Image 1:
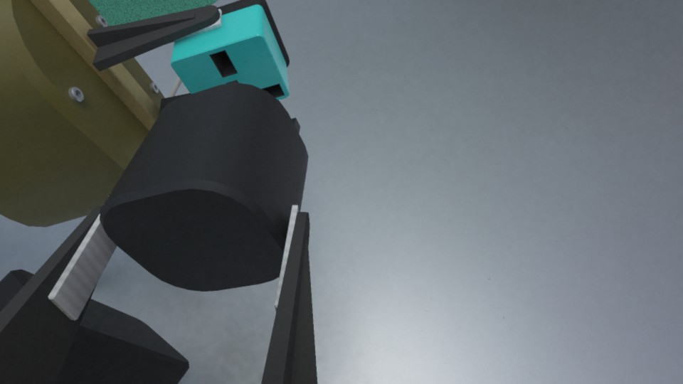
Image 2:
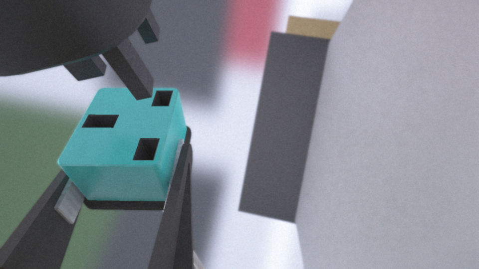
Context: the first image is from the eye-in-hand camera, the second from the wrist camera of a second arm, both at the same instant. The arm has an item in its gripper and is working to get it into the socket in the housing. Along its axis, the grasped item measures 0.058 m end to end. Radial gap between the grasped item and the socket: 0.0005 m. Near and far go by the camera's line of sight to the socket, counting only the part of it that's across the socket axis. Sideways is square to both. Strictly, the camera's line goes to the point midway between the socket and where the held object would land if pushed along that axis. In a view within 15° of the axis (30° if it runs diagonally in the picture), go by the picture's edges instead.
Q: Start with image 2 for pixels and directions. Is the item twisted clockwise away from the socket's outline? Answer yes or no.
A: No
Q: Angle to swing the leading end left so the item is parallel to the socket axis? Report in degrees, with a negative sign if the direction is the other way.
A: 13
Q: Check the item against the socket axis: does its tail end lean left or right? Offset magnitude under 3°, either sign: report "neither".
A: Left
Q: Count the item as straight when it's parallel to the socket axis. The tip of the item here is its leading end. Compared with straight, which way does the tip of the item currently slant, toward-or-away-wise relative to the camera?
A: Away from the camera
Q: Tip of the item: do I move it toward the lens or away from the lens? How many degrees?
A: Toward the lens, 3°
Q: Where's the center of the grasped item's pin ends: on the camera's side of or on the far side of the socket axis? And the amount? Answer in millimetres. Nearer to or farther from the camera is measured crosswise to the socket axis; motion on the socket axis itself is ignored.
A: Far side, 4 mm
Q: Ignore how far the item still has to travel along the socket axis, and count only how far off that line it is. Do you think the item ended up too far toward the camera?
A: No
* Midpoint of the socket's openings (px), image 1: (233, 81)
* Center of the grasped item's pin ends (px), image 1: (249, 109)
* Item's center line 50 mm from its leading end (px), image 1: (208, 222)
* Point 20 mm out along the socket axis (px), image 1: (232, 119)
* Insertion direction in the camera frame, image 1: [-0.15, -0.80, 0.59]
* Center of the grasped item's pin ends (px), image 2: (118, 69)
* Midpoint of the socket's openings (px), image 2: (124, 121)
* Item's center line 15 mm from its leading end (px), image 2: (83, 22)
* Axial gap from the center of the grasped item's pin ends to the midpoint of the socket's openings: 16 mm
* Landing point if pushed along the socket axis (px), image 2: (134, 110)
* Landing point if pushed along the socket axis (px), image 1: (248, 80)
